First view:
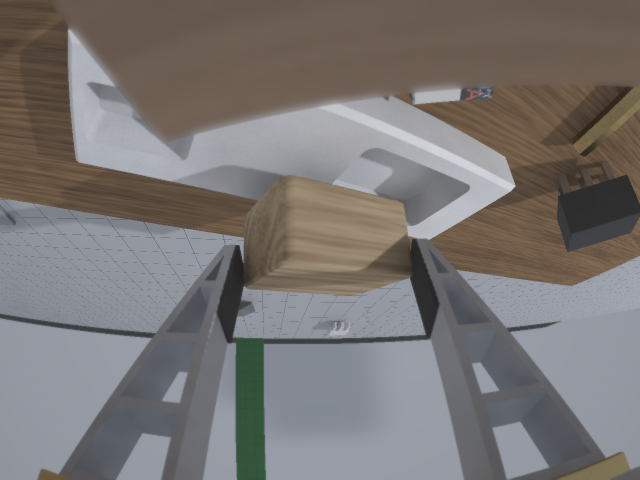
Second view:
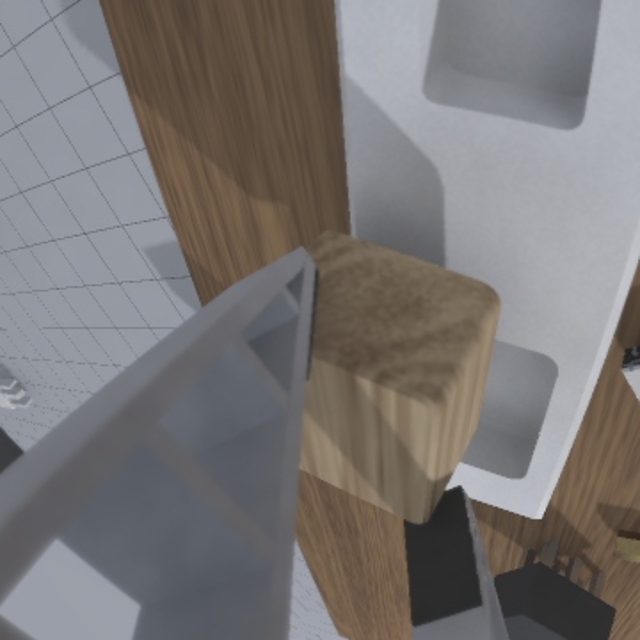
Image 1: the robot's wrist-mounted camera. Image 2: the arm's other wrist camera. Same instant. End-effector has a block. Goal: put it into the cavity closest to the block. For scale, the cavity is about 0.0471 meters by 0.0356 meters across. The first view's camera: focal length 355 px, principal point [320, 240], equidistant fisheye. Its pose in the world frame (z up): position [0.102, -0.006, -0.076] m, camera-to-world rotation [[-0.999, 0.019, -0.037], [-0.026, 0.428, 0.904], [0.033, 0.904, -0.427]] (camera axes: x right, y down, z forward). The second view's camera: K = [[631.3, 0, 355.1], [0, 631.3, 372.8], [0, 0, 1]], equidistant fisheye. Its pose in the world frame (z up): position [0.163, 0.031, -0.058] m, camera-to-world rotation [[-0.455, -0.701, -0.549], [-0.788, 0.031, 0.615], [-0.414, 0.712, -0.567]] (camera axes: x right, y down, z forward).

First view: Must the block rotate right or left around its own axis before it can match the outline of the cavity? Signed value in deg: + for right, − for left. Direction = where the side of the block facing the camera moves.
-2
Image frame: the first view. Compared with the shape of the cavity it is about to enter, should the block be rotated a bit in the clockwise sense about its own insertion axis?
No
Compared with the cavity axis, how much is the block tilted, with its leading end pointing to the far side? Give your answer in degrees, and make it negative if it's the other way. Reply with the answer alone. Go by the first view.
-6
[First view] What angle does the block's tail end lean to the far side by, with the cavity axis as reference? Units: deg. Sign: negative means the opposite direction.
+6
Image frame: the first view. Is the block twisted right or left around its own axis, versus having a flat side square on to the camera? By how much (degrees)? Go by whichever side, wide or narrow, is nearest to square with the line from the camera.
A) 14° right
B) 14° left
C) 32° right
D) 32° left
C
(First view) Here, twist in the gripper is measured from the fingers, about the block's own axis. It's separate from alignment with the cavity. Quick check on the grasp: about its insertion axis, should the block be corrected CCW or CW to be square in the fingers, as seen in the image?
CCW
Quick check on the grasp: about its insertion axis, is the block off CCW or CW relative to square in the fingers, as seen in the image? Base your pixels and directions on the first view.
CW
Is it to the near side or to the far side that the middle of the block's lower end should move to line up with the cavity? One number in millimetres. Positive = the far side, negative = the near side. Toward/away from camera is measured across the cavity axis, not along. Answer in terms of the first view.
+4
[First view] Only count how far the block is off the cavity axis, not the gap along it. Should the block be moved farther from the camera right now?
Yes
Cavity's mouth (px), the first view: [396, 194]
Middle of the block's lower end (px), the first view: [323, 209]
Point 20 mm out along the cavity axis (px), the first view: [403, 245]
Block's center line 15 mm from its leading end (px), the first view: [325, 251]
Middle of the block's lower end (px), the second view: [407, 338]
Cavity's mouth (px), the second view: [465, 405]
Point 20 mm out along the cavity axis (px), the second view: [435, 477]
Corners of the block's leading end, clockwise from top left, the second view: [323, 227], [500, 287], [473, 429], [341, 373]
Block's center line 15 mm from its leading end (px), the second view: [370, 395]
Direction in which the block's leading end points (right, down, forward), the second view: [0.49, -0.73, 0.49]
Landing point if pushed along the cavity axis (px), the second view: [417, 318]
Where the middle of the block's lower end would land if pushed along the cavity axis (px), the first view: [322, 195]
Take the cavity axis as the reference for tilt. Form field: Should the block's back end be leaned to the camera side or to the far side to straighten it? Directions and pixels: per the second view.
The back end should be leaned 5° to the camera side.
